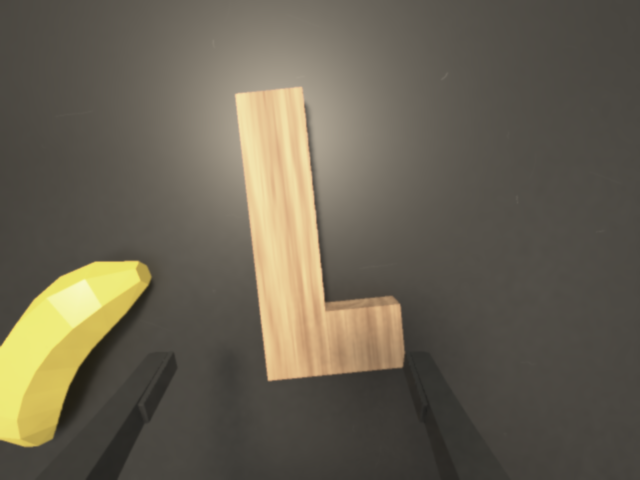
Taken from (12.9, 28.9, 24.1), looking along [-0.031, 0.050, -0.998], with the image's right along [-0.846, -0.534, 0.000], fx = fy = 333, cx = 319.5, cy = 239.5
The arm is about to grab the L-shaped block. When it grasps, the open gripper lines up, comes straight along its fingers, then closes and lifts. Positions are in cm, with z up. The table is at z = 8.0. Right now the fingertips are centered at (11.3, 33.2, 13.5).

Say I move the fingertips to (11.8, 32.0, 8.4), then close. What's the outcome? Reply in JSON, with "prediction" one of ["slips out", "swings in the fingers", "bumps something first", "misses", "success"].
{"prediction": "bumps something first"}

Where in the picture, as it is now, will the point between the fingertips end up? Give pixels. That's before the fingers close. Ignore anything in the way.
(305, 288)

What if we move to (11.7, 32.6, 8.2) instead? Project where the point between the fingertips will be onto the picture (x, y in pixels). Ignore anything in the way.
(298, 298)

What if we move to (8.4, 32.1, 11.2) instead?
(372, 349)
